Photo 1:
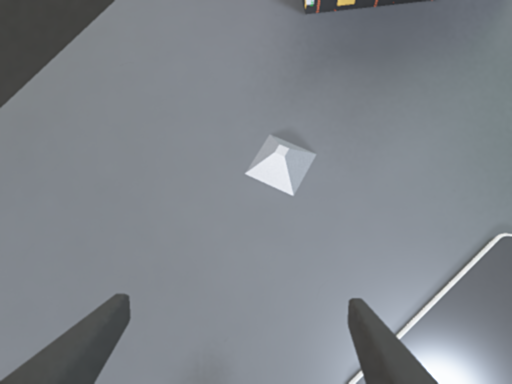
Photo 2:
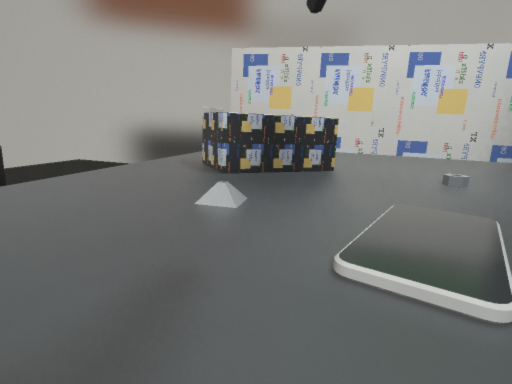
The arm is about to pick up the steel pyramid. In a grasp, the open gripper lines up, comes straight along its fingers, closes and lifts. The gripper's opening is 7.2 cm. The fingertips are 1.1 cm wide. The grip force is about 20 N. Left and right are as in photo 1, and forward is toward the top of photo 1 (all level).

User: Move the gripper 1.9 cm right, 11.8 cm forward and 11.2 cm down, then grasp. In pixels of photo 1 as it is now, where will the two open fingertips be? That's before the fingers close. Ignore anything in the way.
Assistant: [226, 170] and [331, 171]

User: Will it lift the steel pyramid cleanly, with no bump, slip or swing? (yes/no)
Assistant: no
